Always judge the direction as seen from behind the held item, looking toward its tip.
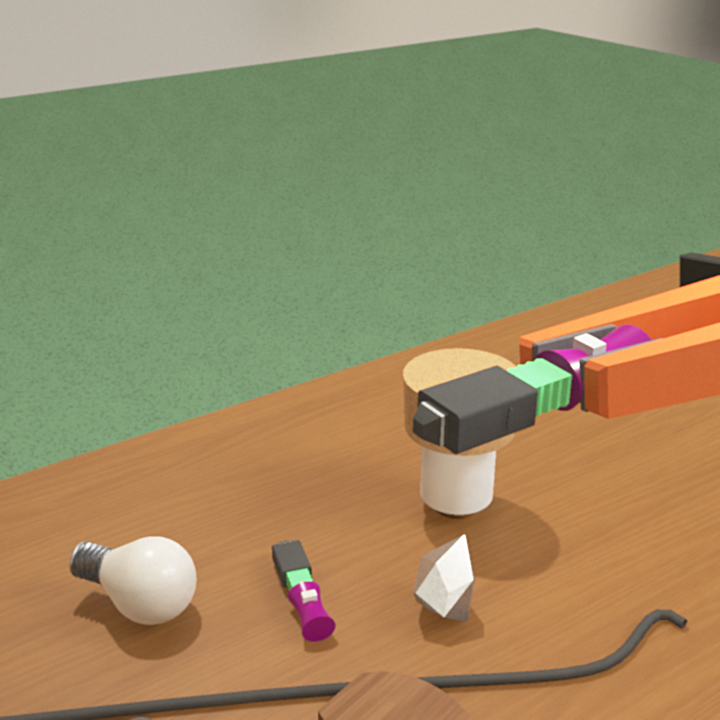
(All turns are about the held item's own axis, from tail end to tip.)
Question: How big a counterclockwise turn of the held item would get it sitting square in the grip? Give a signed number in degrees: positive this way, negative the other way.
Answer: -12
